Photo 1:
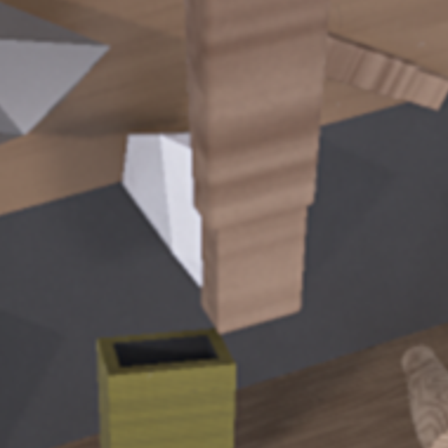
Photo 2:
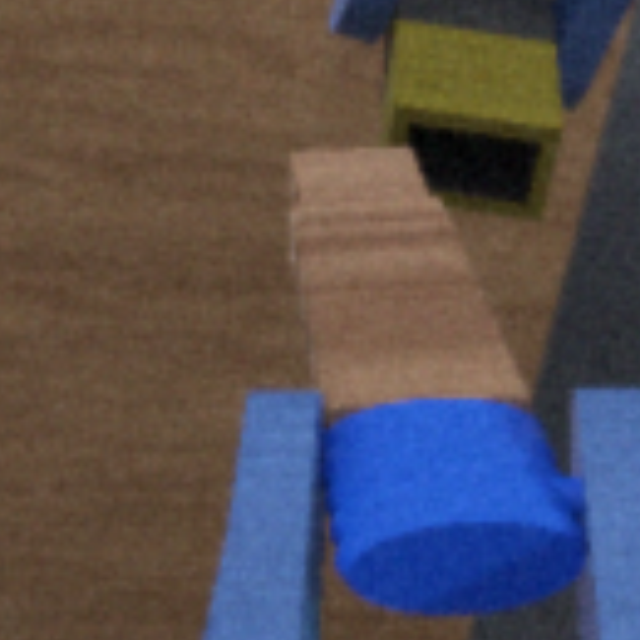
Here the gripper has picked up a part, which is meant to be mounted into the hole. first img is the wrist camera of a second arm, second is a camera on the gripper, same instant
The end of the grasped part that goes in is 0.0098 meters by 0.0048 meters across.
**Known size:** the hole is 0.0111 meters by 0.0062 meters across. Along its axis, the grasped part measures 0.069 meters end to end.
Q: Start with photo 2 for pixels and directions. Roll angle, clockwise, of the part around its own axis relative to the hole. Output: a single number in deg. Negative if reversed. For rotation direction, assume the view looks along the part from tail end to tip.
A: -10

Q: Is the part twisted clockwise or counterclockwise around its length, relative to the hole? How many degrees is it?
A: 10 deg counterclockwise
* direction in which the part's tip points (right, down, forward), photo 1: [0.04, 0.66, 0.75]
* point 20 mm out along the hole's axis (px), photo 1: x=165, y=175
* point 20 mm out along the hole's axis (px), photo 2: x=471, y=298

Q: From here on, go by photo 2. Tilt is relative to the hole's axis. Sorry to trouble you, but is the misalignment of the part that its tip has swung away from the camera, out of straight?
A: Yes
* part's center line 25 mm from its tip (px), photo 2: x=382, y=282
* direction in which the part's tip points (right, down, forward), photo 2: [-0.13, -0.35, 0.93]
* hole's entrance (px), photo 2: x=469, y=164
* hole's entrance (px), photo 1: x=165, y=350

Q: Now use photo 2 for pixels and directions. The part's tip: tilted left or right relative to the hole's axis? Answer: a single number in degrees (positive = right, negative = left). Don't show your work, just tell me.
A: -7

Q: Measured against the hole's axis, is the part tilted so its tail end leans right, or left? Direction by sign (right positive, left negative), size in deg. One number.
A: 7
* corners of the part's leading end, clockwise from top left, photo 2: x=292, y=152, x=406, y=146, x=407, y=199, x=294, y=205
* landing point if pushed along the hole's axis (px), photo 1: x=249, y=341

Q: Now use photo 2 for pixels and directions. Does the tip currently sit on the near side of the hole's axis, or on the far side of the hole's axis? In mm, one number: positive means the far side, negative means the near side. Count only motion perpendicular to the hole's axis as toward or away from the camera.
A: -0.9

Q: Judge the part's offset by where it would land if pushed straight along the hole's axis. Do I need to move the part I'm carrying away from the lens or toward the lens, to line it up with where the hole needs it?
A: I need to move it away from the lens.

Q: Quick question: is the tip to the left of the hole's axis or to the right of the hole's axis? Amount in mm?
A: 9.8 mm left

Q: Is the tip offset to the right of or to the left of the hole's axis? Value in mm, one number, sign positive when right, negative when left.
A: -9.8
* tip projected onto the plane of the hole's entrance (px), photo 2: x=352, y=151
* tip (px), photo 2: x=350, y=175
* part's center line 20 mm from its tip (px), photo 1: x=254, y=152
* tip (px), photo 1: x=250, y=310
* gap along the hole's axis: 3.9 mm

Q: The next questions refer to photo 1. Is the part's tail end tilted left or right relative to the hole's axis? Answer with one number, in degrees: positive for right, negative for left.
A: -2

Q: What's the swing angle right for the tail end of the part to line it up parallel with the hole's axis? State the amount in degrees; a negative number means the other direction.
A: 2
